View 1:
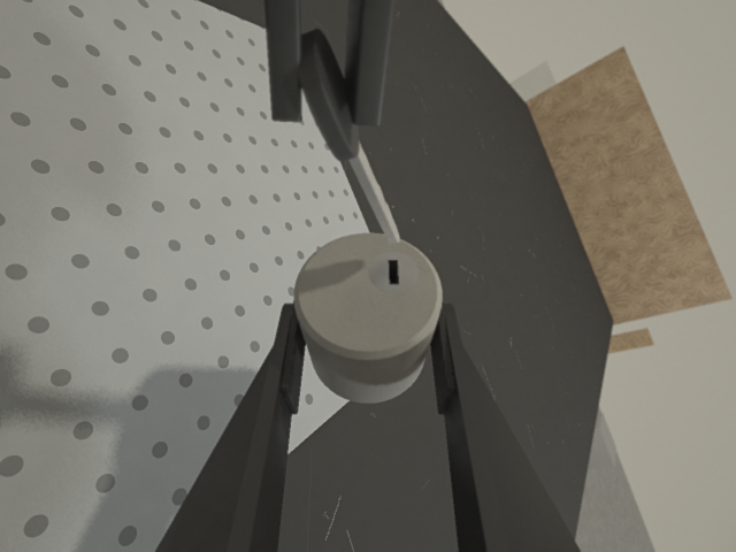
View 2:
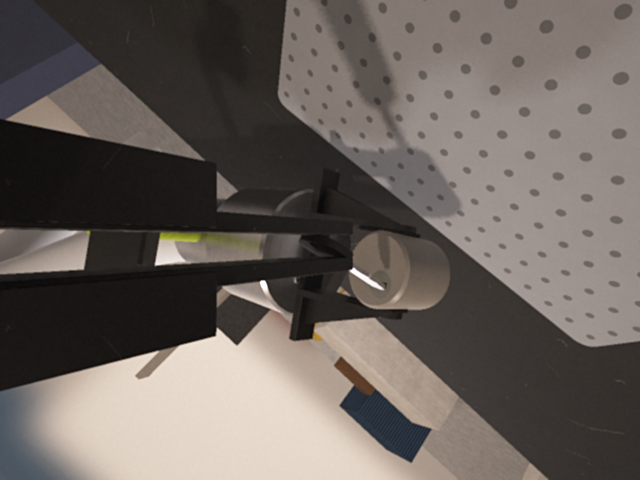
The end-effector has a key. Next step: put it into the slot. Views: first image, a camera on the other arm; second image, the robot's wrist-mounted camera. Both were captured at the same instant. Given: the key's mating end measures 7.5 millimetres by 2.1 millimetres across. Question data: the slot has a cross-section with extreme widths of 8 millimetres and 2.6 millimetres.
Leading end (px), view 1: (395, 239)
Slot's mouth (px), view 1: (393, 271)
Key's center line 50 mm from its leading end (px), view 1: (312, 56)
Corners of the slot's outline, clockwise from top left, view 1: (388, 259), (397, 259), (399, 284), (389, 284)
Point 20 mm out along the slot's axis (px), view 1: (398, 221)
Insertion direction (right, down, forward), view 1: [0.00, 0.56, 0.83]
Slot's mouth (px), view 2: (380, 284)
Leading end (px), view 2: (382, 287)
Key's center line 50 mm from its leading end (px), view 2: (313, 239)
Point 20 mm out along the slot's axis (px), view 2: (351, 282)
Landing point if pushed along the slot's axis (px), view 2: (390, 288)
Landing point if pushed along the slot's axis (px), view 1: (394, 252)

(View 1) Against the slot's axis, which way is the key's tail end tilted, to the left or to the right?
Left

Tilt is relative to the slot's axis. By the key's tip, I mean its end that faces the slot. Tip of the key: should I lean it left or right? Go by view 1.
Left.

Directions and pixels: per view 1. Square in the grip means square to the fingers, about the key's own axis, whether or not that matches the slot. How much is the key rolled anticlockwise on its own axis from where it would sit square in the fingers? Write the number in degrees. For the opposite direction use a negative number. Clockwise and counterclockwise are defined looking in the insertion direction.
-5

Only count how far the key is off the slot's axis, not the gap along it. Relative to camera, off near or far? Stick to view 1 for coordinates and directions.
Far

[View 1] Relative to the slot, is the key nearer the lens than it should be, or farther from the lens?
Farther

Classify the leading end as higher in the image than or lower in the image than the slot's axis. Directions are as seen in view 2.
Lower
